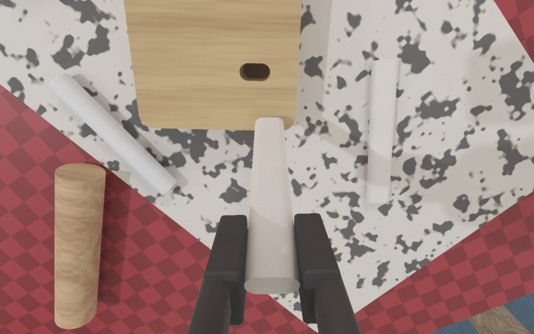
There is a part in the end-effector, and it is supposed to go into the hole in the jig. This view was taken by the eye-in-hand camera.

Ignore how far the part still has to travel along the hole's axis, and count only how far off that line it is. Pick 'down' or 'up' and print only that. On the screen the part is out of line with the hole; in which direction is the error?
down
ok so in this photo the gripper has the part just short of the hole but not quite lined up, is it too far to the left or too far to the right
too far to the right
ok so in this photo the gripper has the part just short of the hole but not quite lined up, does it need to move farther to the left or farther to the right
farther to the left
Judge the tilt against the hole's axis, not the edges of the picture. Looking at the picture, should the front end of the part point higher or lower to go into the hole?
lower
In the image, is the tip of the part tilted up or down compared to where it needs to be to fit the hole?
up
